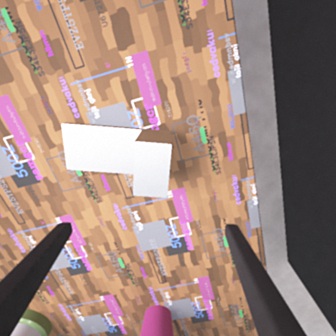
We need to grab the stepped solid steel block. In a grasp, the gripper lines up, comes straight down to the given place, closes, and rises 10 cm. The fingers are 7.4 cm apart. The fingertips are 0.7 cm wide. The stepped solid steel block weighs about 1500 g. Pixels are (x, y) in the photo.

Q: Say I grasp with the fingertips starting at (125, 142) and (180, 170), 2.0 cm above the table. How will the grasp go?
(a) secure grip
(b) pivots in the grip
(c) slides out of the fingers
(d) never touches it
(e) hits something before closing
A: b
